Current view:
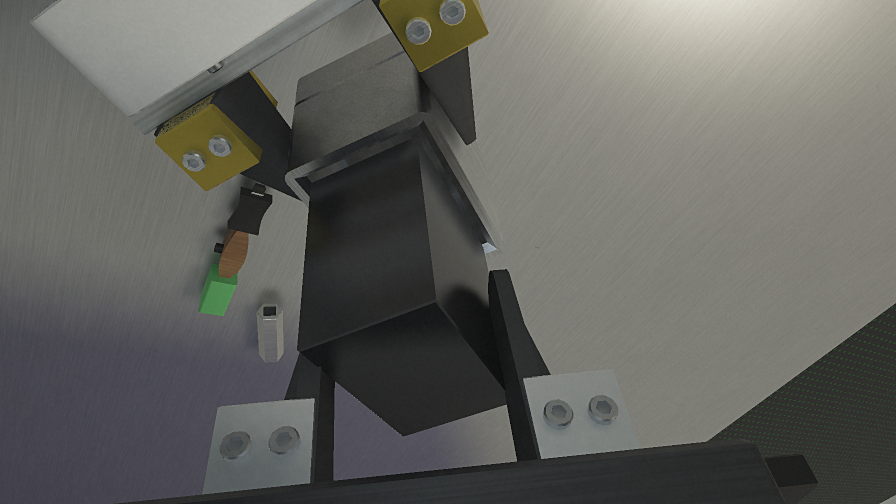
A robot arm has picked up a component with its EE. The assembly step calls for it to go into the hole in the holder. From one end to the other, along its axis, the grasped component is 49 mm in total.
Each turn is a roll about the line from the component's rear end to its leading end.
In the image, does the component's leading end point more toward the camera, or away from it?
away

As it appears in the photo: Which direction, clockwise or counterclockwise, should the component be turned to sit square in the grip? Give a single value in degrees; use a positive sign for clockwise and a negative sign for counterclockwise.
24
